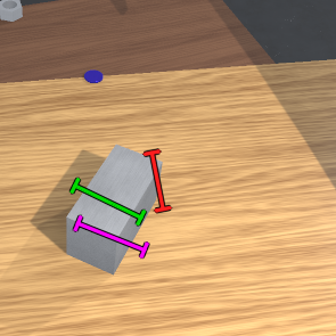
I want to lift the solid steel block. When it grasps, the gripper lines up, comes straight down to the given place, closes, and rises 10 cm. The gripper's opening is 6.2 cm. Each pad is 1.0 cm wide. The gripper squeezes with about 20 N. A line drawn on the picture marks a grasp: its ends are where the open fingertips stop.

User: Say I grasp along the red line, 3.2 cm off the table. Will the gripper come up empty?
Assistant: Yes
